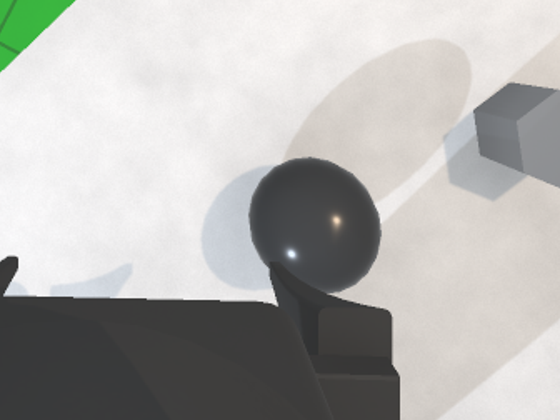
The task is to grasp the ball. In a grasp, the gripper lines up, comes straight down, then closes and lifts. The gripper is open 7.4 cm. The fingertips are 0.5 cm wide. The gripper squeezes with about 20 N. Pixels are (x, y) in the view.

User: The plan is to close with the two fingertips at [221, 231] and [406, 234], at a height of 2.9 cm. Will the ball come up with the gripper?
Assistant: Yes.
